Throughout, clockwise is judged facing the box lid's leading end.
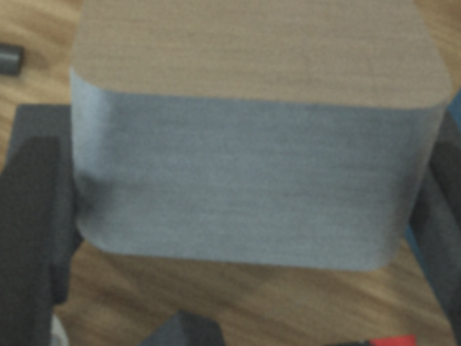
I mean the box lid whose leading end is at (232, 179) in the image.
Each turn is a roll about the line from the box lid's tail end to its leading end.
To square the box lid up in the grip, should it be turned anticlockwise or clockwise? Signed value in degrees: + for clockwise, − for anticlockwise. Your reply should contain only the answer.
+4
